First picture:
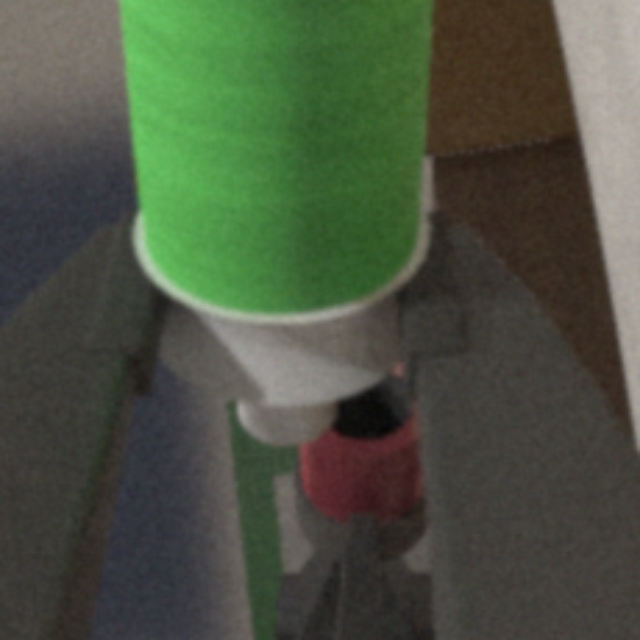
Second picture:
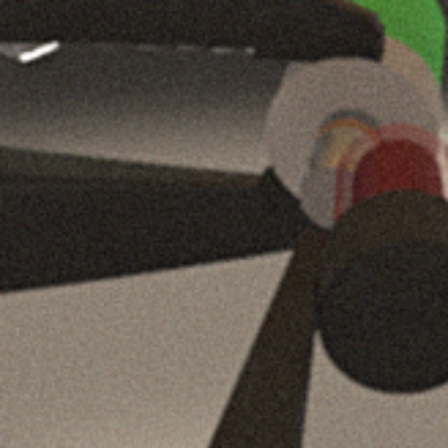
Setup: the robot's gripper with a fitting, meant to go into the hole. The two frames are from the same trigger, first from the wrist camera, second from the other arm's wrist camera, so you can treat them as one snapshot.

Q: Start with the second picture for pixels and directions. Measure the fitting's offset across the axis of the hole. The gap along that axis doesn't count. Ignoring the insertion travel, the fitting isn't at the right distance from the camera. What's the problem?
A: It's too far from the camera.
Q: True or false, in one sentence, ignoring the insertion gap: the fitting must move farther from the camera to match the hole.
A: False, it must not move farther from the camera.
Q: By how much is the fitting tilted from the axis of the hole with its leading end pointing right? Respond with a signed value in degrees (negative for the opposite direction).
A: -8
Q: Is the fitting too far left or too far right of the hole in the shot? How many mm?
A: Left, 10 mm
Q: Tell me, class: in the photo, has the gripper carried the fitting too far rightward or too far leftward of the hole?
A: It has carried it too far leftward.
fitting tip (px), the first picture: (287, 411)
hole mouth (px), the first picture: (365, 402)
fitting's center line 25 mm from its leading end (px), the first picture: (282, 268)
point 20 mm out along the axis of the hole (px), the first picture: (367, 315)
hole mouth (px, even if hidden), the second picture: (397, 180)
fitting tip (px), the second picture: (335, 198)
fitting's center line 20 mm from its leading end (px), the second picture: (352, 136)
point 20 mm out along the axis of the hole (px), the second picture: (393, 117)
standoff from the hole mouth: 12 mm
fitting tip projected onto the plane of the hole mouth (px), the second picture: (333, 242)
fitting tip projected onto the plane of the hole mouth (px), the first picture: (290, 460)
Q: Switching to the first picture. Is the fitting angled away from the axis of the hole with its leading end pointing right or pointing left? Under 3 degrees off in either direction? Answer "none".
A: none
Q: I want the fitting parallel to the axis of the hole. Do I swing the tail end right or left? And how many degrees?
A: 1 degree left
